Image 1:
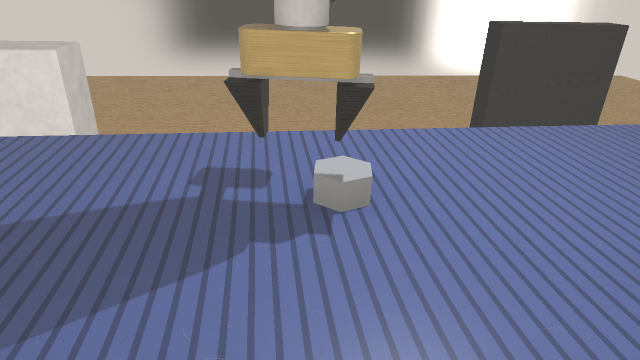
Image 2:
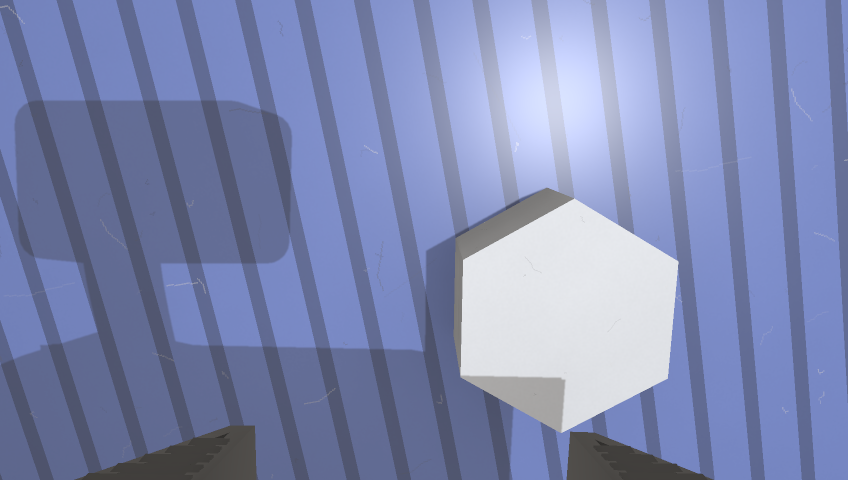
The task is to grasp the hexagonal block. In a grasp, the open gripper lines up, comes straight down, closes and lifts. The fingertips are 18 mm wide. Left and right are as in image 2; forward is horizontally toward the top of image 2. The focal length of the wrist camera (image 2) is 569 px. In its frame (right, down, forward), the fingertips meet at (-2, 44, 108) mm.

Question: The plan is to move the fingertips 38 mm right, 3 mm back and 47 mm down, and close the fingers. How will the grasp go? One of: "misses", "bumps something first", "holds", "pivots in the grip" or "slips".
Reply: holds

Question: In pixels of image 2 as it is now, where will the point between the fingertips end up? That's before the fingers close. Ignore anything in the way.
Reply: (552, 380)

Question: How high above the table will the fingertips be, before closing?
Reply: 19 mm

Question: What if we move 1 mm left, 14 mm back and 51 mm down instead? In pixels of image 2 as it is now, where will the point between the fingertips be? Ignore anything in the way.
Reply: (411, 412)
